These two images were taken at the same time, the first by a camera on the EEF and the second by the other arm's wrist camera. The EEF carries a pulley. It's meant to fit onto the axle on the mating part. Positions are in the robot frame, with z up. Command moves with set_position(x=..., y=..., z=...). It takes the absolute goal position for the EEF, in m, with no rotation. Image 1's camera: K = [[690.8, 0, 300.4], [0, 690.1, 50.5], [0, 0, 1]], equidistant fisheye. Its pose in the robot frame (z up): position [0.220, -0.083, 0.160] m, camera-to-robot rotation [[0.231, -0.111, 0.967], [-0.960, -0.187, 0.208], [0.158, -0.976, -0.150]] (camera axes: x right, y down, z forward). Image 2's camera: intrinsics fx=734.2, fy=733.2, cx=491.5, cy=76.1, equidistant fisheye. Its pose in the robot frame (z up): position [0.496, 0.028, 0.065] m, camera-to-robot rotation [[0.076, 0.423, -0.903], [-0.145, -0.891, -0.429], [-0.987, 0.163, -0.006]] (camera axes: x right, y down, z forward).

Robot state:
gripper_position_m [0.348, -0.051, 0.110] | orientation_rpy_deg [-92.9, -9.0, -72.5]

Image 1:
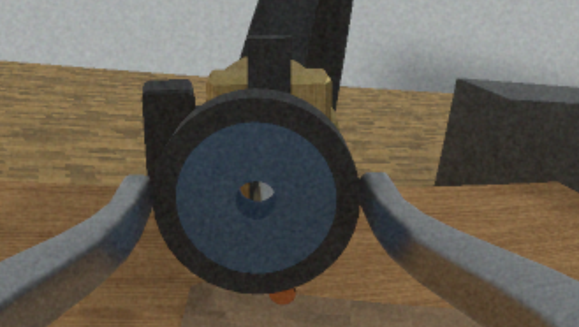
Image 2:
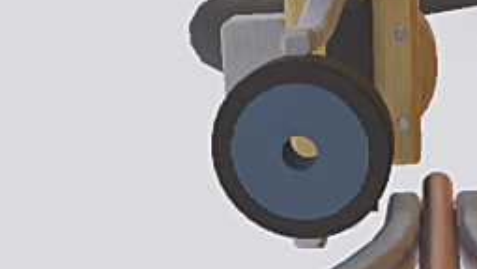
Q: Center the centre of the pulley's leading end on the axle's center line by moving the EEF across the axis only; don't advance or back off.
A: set_position(x=0.350, y=-0.061, z=0.080)

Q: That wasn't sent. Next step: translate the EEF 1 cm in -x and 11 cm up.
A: set_position(x=0.338, y=-0.051, z=0.220)

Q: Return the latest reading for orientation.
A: [-92.9, -9.0, -72.5]
